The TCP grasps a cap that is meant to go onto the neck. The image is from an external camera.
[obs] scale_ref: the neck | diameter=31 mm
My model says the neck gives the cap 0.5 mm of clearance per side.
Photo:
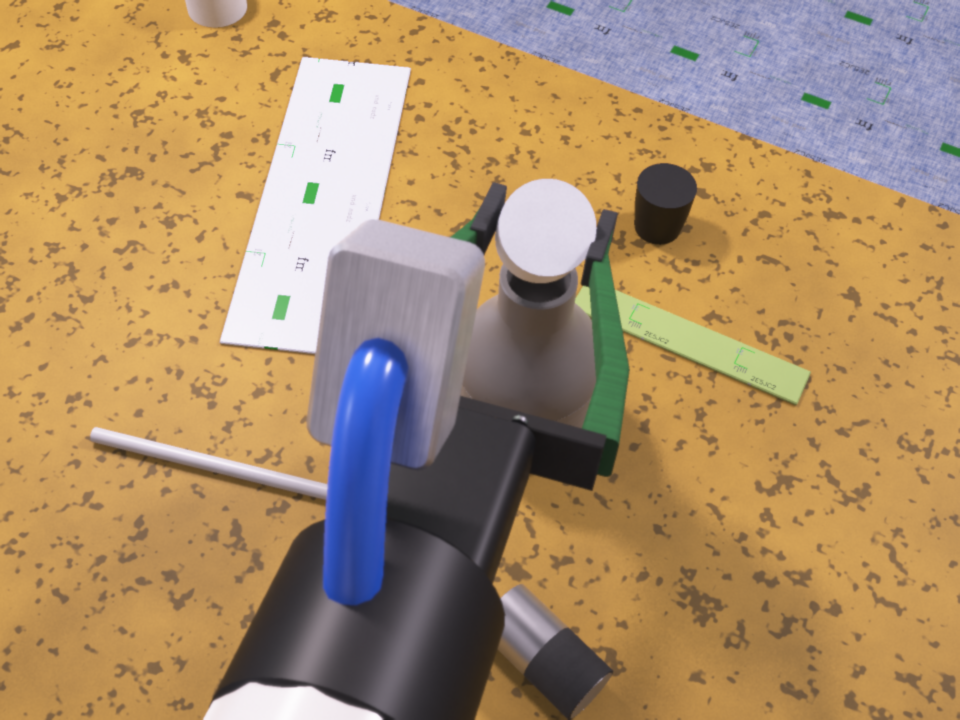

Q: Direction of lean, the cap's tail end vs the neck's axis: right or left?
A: Right

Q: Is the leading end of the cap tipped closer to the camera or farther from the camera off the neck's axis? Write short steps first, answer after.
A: If it were straight, the cap would be seen about 40° from end-on
It's seen about 8° from end-on
Its tail end leans 40 - 8 = 32° closer to the camera, so its leading end points farther from the camera
=> Farther

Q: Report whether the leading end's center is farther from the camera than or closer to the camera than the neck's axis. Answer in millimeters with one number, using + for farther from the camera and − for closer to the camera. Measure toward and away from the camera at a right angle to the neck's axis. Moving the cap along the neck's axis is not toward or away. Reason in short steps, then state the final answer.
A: Leading end at x=540, y=237, neck at x=538, y=276
Gap along the axis ≈ 16.9 mm
Pushed straight on, it lands at x=537, y=265
Its miss has a component of 11.1 px farther from the camera
Scale that way ≈ 2.0 px/mm
Offset = 11.1 / 2.0 = 5.6 mm
=> 5.6
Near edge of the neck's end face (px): x=535, y=306
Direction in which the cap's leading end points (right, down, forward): [-0.03, 0.01, 1.00]
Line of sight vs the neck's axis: 38°
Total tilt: 33°
